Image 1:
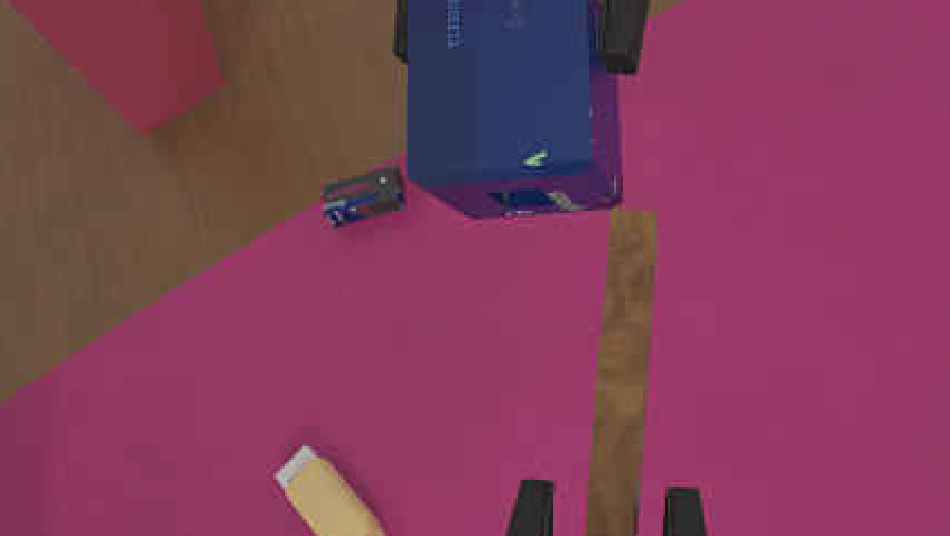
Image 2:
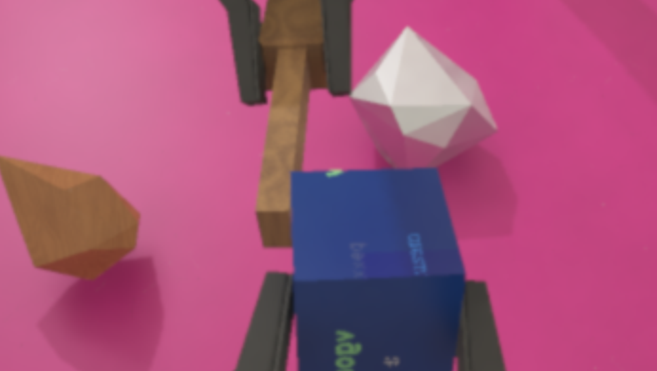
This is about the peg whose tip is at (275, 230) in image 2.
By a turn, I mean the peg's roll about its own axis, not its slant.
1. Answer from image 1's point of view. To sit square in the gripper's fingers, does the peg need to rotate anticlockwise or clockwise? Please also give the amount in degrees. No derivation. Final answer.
4° clockwise
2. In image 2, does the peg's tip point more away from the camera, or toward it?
toward
